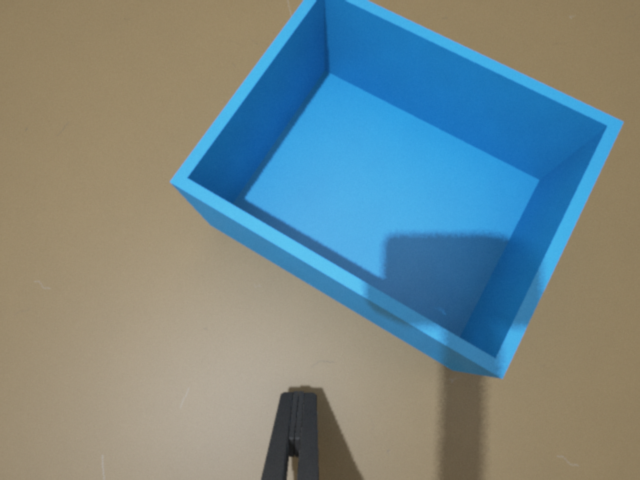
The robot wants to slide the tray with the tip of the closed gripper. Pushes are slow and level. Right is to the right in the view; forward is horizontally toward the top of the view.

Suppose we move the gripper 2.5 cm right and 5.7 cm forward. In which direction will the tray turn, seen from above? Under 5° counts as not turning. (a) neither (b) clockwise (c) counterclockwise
a

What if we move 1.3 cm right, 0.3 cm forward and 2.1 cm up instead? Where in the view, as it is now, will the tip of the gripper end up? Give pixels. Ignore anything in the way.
(333, 396)

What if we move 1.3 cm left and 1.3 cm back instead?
(264, 435)
